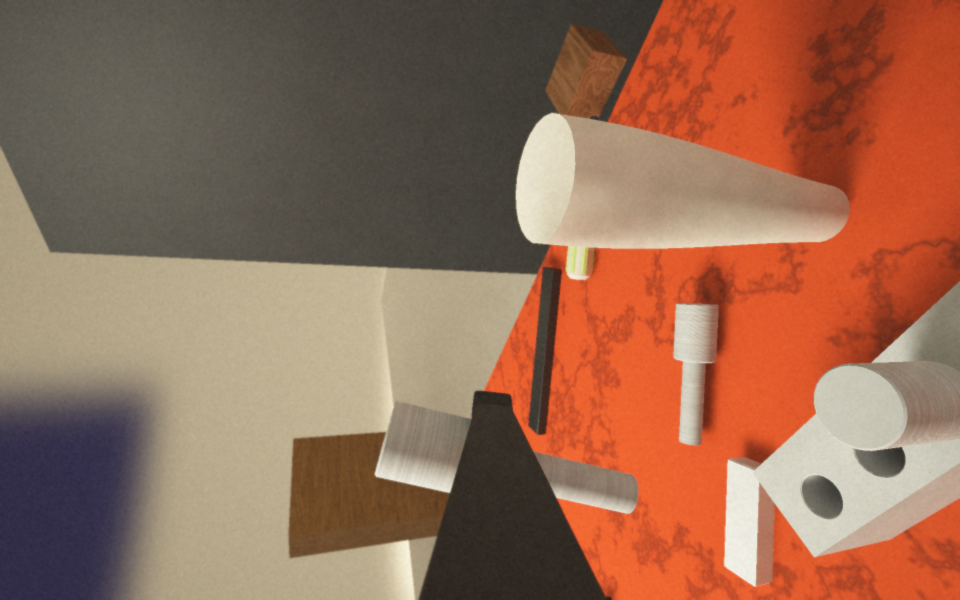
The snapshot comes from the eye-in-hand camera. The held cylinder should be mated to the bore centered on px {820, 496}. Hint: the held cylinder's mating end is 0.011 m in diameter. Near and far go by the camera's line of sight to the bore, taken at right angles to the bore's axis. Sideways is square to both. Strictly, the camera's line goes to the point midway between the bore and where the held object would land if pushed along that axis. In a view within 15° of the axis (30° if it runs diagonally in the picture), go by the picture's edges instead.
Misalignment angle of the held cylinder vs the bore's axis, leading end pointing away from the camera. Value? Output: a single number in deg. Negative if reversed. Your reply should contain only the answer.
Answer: -4
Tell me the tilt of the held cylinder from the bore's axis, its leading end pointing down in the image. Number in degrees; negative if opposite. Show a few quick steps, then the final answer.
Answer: Leading end at (628, 493)
50 mm back along its center line: (467, 456)
If it were straight, that would be at (468, 516)
The difference has a component of 60.8 px up in the image
At about 3.93 px/mm, that's 60.8 / 3.93 = 15.5 mm
Its back end leans asin(15.5 / 50) = 18° that way, so its leading end points down in the image
So: 18
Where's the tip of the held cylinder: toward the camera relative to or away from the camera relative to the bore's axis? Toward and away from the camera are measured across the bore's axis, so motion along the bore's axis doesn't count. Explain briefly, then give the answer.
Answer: Leading end at (628, 493), bore at (820, 496)
Gap along the axis ≈ 72.2 mm
Pushed straight in, it lands at (801, 469)
Its miss has a component of 7.8 px away from the camera
Scale that way ≈ 2.66 px/mm
Offset = 7.8 / 2.66 = 2.9 mm
So: away
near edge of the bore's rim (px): (839, 493)
